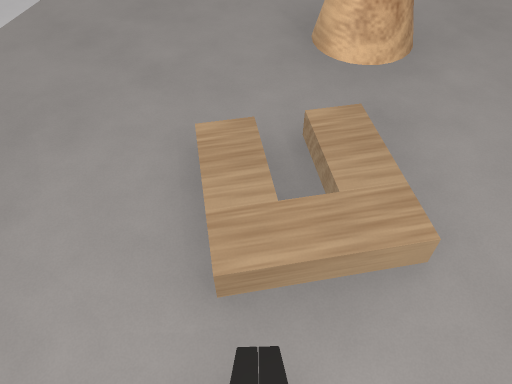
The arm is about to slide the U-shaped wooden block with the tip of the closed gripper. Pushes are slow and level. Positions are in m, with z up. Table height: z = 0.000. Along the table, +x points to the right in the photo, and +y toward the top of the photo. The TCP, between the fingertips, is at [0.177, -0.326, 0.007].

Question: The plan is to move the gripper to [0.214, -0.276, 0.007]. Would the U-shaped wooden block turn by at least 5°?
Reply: Yes

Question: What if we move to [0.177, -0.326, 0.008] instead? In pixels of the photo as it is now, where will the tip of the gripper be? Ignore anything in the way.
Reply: [258, 369]
